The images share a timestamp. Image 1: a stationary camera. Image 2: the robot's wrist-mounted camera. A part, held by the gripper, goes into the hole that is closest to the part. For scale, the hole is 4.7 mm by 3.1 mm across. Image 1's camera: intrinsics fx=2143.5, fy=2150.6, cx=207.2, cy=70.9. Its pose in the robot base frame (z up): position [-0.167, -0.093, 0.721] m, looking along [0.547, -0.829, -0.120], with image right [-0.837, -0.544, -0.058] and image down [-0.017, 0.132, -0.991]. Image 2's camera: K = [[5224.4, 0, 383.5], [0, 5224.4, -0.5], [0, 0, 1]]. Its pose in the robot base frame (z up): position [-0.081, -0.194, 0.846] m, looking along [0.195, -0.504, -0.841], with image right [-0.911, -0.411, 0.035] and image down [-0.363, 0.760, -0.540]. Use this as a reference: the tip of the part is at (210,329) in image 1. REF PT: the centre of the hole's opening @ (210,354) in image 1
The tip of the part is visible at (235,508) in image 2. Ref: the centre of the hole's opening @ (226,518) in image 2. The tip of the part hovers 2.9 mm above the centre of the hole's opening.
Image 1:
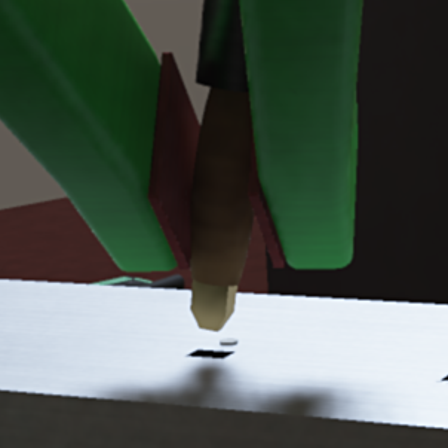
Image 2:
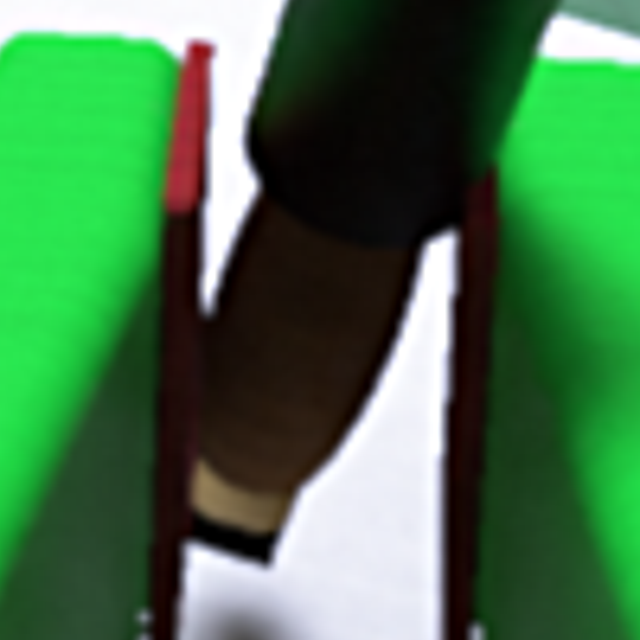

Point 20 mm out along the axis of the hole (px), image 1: (199,168)
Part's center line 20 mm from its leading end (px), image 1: (229,142)
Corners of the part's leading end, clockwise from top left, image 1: (199,328), (203,326), (221,329), (216,332)
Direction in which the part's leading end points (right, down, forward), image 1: [-0.10, 0.99, 0.13]
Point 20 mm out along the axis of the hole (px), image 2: (232,262)
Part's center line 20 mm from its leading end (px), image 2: (331,246)
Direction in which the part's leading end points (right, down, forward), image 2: [-0.19, 0.54, 0.82]
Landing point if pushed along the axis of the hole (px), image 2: (234,543)
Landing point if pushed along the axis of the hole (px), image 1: (212,356)

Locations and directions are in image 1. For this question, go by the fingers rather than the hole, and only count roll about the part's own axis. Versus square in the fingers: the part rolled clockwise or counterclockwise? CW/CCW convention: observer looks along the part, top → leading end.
Clockwise

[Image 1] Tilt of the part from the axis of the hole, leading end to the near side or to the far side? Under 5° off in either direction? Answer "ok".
ok

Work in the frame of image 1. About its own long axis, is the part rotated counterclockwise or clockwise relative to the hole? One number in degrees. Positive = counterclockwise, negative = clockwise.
4

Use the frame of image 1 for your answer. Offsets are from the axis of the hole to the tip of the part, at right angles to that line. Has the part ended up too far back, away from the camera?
No

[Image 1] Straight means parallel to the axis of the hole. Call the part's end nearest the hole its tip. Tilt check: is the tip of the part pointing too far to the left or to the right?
left

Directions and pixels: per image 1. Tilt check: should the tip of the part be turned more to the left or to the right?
right
